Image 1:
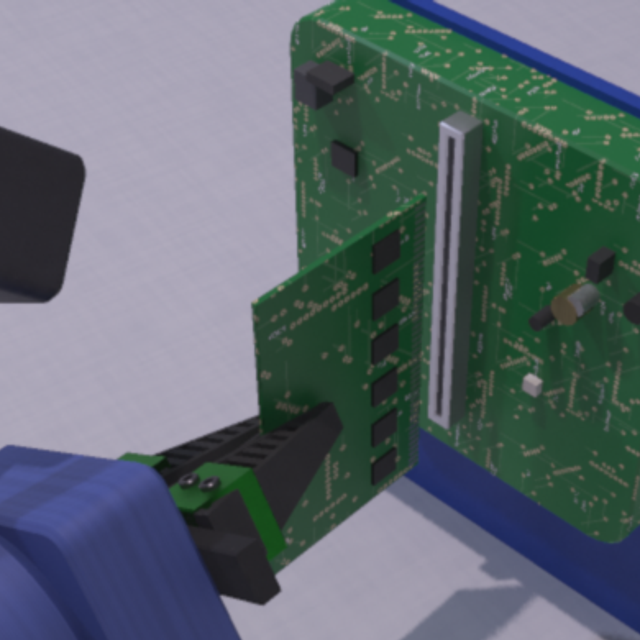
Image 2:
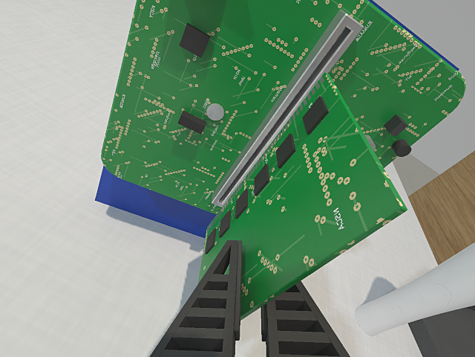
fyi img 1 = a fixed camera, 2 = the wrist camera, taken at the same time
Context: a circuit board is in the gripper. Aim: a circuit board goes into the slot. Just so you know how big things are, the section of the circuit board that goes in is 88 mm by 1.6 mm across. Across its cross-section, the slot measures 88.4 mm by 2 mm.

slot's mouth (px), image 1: (443, 288)
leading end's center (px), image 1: (420, 338)
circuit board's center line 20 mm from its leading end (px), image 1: (365, 377)
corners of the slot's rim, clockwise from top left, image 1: (446, 142), (453, 146), (440, 414), (434, 410)
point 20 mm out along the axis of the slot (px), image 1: (388, 327)
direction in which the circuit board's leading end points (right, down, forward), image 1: [0.68, -0.50, 0.54]
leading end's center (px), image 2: (252, 169)
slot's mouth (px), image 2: (268, 138)
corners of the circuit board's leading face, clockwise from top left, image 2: (320, 77), (324, 80), (211, 226), (208, 224)
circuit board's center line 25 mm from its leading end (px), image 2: (252, 218)
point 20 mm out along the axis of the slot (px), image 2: (270, 170)
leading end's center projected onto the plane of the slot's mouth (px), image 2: (252, 157)
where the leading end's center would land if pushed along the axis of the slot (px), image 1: (441, 323)
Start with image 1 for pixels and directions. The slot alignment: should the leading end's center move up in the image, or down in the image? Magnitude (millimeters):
6.7 mm up
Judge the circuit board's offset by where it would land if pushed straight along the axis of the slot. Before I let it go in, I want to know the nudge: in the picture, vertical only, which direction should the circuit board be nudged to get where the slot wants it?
Up
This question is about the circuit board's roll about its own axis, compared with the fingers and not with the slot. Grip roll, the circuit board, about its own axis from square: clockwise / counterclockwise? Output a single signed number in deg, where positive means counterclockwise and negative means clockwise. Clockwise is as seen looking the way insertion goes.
-30
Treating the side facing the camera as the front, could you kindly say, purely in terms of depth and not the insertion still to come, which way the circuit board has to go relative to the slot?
Toward the front
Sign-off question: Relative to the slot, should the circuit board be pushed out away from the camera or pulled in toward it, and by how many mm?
In toward the camera, 9.3 mm
